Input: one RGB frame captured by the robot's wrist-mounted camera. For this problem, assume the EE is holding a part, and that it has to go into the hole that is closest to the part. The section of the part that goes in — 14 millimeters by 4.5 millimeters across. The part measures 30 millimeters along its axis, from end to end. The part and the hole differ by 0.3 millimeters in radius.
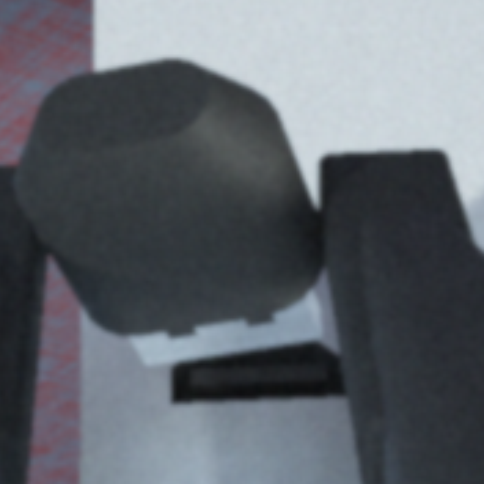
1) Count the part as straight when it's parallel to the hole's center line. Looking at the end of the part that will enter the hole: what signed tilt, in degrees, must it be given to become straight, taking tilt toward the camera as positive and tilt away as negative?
-5°
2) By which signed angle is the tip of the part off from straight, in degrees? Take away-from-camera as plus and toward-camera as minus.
-5°
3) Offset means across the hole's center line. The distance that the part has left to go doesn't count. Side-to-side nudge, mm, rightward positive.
2.1 mm
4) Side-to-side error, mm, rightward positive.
-2.1 mm
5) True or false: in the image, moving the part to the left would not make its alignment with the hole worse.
False
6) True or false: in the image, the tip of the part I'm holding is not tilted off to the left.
True
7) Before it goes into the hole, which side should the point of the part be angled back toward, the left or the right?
It should be angled back toward the left.
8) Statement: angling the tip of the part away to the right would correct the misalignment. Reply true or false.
false
